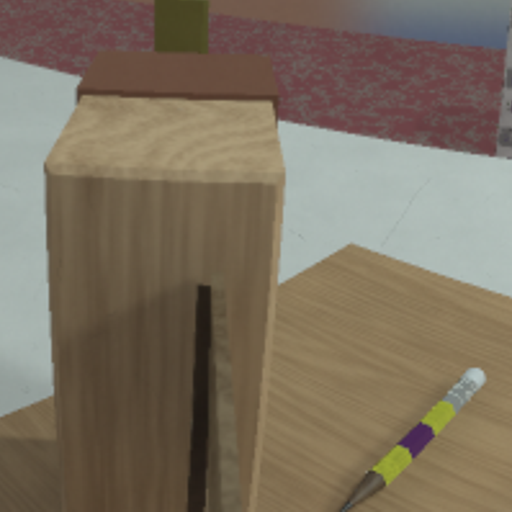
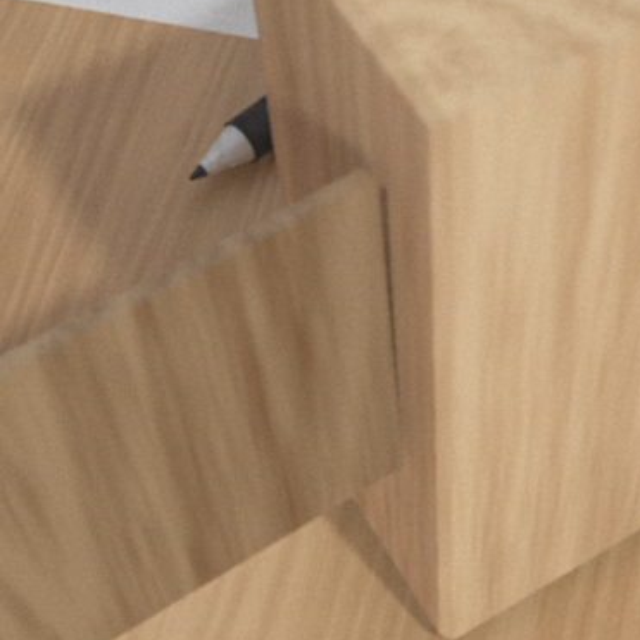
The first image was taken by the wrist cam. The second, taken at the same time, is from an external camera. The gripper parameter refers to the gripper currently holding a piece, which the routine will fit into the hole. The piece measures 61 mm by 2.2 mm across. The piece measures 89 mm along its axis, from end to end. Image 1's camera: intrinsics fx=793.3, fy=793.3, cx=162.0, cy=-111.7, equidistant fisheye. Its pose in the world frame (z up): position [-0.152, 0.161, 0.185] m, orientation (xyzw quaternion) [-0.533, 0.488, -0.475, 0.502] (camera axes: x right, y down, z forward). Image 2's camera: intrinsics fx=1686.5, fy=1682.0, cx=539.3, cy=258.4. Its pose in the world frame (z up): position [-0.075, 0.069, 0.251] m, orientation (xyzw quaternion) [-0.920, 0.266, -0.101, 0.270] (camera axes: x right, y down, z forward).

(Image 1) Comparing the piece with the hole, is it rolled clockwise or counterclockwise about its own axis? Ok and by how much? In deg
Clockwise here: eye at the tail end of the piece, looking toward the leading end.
counterclockwise, 2°
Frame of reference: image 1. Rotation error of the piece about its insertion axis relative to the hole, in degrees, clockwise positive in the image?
-2
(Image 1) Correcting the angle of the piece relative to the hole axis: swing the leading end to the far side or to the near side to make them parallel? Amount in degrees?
0°
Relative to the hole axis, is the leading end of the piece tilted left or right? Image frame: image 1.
left
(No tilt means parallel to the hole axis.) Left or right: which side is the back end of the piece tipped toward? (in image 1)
Right
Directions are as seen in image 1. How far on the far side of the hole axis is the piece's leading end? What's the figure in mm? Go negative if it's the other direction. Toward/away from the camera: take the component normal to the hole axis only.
-4.4
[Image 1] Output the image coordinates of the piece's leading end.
[215, 403]
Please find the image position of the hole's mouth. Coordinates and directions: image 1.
[201, 416]
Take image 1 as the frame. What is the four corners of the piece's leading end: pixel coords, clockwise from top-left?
[210, 273], [223, 273], [218, 505], [208, 505]
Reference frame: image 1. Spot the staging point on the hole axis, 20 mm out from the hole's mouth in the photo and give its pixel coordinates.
[197, 485]
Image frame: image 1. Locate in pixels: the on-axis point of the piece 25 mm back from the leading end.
[219, 493]
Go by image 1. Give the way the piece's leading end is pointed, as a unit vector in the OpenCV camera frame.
[0.03, -0.04, 1.00]
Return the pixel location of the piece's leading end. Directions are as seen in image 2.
[387, 334]
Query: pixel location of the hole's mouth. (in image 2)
[387, 333]
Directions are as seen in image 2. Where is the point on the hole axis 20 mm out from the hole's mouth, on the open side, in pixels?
[235, 411]
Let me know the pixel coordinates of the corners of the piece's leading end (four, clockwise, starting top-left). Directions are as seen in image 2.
[367, 168], [378, 182], [404, 464], [395, 452]
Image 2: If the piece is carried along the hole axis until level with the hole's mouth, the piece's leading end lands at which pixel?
[397, 329]
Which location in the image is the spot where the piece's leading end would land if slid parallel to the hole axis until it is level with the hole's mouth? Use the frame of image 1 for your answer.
[215, 399]
